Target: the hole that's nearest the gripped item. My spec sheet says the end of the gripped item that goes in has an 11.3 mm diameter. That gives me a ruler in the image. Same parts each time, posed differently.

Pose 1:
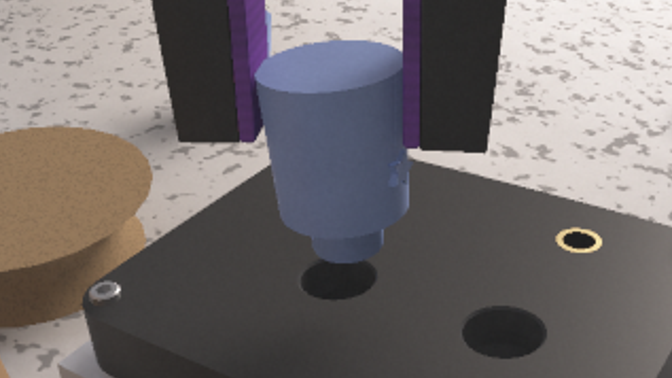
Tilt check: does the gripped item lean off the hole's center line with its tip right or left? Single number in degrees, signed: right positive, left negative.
2
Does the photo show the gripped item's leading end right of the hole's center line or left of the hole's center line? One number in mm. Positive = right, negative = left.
2.2
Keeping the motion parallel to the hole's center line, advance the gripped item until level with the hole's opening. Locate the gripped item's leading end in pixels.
(352, 299)

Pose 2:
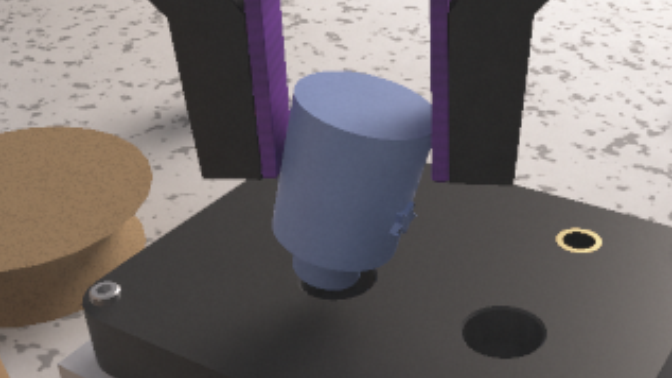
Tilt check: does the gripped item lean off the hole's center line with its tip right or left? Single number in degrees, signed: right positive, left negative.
-15
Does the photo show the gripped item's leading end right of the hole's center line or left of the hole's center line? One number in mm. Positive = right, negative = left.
-1.9
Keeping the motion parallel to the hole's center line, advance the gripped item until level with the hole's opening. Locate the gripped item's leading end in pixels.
(327, 297)
